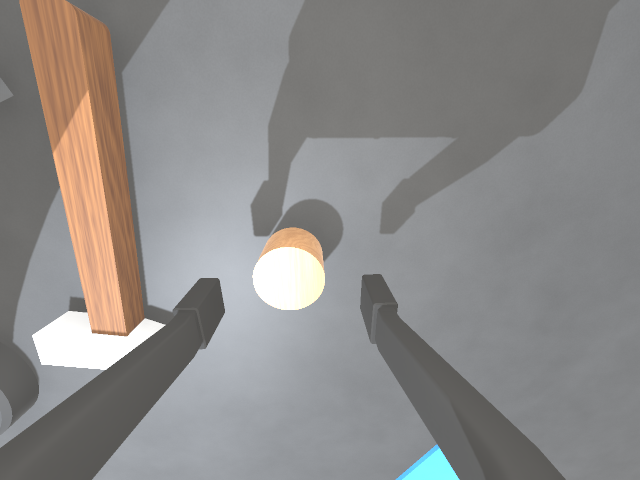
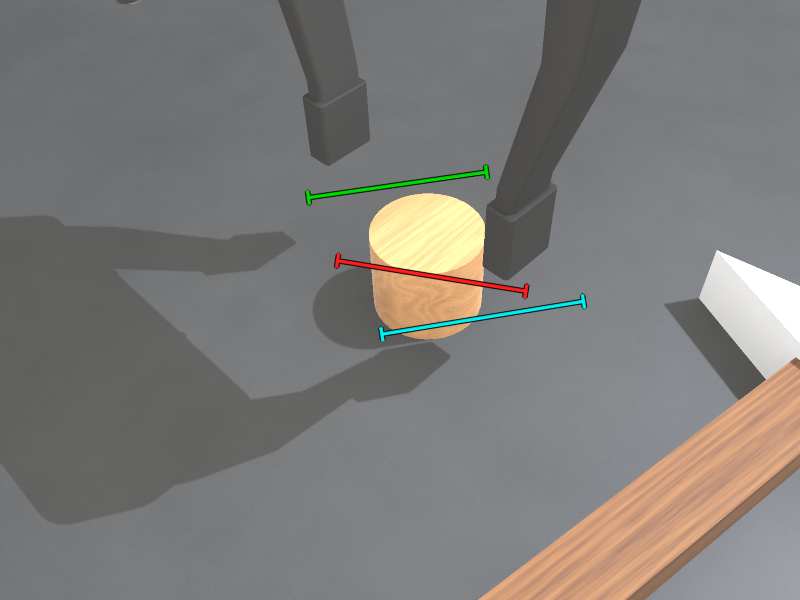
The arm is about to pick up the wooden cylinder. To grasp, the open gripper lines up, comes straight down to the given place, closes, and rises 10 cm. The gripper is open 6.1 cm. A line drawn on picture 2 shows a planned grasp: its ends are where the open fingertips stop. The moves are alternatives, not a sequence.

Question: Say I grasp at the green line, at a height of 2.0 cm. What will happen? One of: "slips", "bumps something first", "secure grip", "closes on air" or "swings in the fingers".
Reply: closes on air

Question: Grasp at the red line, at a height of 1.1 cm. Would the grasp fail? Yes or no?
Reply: No
